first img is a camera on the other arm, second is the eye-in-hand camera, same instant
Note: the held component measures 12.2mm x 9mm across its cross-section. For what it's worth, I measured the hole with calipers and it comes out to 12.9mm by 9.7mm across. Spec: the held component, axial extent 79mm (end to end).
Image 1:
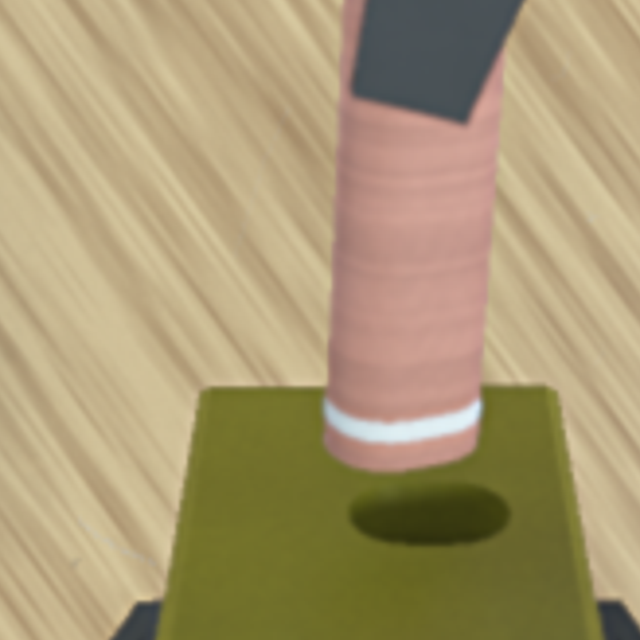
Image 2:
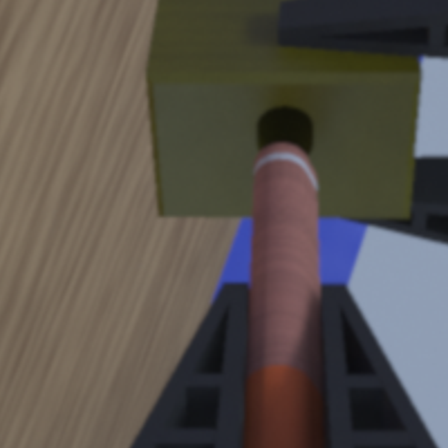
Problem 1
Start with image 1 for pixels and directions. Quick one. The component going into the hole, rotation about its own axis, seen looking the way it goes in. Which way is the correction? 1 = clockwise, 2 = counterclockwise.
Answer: 1
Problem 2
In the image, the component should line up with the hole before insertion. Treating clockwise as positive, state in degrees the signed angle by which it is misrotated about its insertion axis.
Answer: -25°
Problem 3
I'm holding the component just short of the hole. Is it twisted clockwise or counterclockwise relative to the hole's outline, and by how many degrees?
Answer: Counterclockwise, 25 degrees.
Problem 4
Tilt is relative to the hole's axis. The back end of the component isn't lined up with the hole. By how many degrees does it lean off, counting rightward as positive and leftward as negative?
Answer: +3°
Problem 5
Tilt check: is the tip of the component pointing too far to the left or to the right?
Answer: left
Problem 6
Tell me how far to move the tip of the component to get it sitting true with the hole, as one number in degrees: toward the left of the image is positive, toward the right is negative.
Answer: -3°
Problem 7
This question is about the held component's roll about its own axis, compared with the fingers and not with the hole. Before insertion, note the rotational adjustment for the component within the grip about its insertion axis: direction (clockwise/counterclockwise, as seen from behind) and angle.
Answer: Clockwise, 25°
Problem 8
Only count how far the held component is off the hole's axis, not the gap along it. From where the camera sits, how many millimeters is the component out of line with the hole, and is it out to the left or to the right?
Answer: 2.3 mm, to the left
